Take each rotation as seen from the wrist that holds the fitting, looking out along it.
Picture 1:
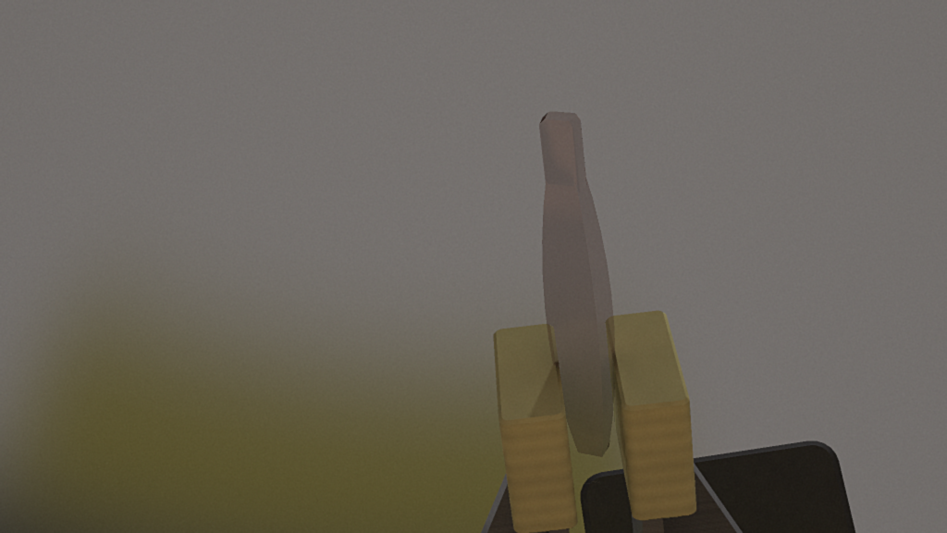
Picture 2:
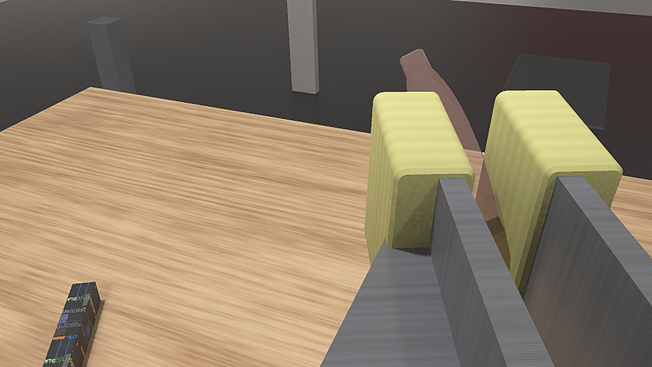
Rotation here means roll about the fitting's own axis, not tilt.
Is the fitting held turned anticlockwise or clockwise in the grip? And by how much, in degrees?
Anticlockwise, 27.8°
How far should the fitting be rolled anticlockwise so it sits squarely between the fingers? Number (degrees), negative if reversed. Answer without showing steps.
-27.8
